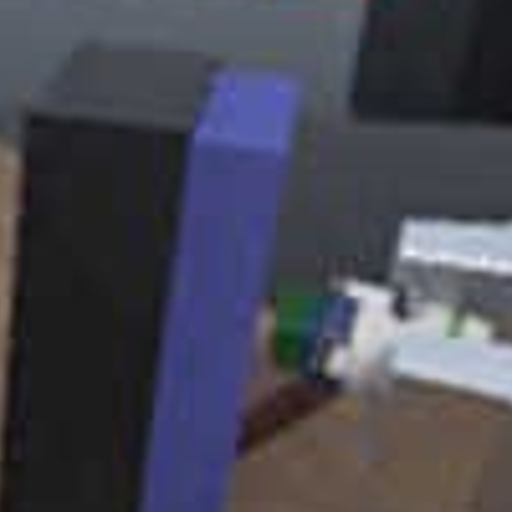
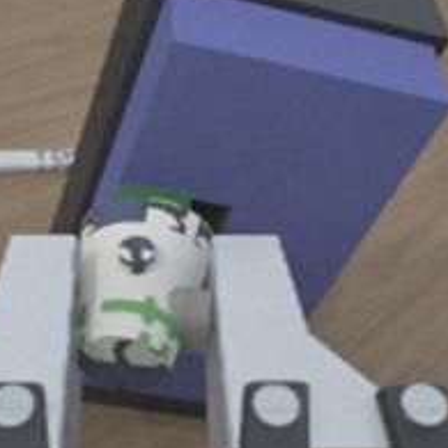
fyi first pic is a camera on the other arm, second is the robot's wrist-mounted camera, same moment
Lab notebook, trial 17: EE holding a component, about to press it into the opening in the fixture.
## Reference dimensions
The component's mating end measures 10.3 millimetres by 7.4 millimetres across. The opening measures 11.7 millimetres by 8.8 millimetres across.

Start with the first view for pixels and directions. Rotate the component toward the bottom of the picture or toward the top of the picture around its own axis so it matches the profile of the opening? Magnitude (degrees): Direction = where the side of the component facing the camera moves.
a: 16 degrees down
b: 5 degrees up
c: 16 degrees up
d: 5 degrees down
c

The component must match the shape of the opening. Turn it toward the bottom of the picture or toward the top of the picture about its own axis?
up

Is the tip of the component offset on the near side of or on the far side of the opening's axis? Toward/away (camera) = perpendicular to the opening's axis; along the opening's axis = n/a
near side

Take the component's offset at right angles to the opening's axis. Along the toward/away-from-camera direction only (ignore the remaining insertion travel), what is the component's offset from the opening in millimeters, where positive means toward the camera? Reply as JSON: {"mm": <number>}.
{"mm": 7.7}

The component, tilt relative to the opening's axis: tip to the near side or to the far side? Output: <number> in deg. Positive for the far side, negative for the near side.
10

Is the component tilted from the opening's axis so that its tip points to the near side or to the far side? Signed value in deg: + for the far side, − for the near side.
10
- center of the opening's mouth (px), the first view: [254, 339]
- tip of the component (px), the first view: [279, 327]
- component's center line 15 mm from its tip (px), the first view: [385, 344]
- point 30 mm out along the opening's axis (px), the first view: [459, 369]
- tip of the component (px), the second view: [154, 206]
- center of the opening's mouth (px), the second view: [183, 220]
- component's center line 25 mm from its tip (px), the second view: [126, 341]
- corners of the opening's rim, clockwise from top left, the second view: [154, 194], [229, 208], [210, 245], [138, 232]
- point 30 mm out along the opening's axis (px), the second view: [191, 396]
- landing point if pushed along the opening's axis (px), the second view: [154, 190]
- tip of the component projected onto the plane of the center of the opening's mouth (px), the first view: [257, 323]

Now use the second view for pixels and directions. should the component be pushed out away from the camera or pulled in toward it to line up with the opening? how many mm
pushed out away from the camera, 6.8 mm

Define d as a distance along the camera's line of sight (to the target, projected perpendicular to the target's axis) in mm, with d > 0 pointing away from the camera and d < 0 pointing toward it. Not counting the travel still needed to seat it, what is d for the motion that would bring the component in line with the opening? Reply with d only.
6.8
